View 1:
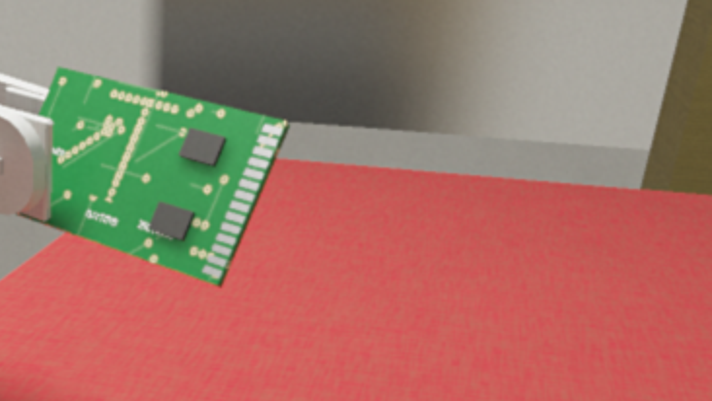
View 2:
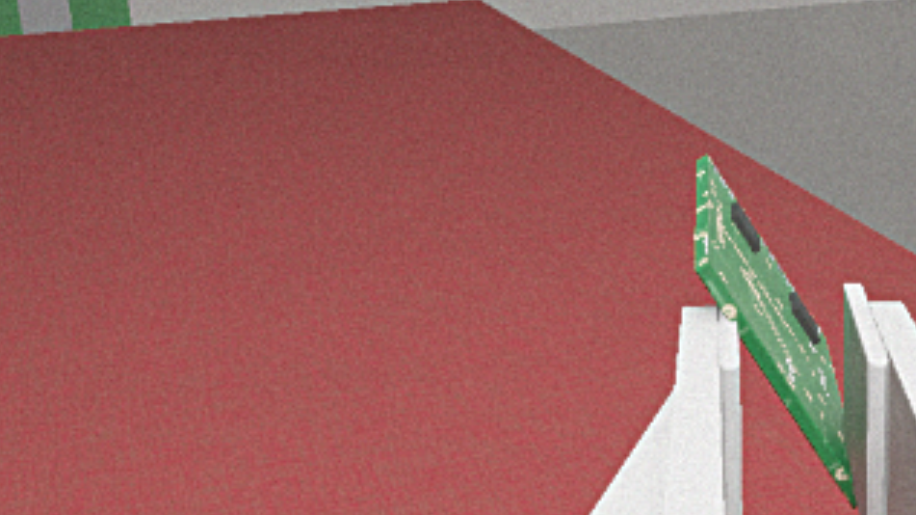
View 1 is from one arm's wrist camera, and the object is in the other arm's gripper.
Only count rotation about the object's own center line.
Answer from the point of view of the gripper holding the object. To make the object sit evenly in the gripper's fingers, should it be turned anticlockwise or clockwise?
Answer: clockwise
